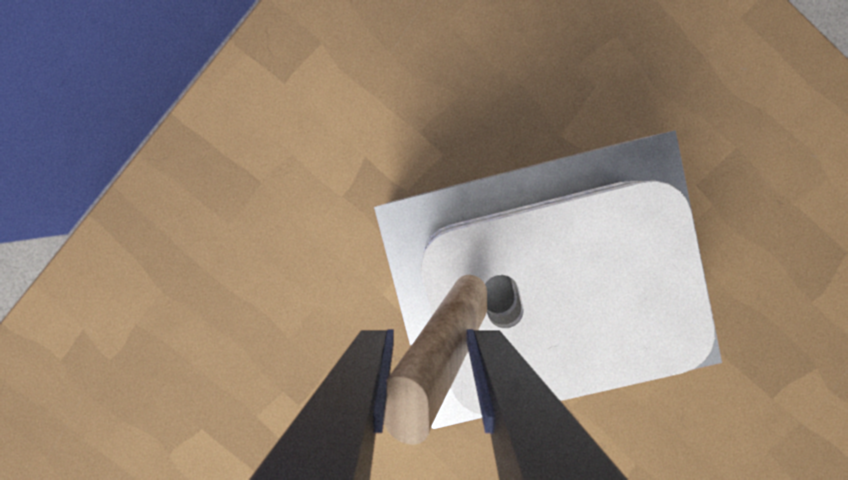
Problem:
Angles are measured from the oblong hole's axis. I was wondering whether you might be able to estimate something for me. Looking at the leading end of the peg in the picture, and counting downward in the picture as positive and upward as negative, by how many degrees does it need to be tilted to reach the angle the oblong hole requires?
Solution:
+12°
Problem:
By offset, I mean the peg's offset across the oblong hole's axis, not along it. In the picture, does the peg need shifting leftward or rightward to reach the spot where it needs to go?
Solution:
It needs shifting rightward.
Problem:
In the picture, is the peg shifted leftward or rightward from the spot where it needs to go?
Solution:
It's shifted leftward.
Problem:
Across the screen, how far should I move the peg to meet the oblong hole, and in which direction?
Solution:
11.8 mm to the right
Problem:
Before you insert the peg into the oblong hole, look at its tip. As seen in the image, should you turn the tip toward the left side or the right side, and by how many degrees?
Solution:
The left side, 18 degrees
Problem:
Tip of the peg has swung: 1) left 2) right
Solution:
2
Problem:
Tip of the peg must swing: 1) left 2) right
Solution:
1
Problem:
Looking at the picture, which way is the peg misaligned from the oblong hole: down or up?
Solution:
Up
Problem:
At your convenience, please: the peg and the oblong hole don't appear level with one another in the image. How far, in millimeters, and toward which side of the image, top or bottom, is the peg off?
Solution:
Toward the top, 3.1 mm
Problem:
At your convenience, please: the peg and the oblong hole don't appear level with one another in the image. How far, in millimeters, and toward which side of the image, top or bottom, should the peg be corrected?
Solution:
Toward the bottom, 3.1 mm
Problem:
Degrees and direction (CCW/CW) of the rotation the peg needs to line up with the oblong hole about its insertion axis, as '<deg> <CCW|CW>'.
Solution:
14 CCW
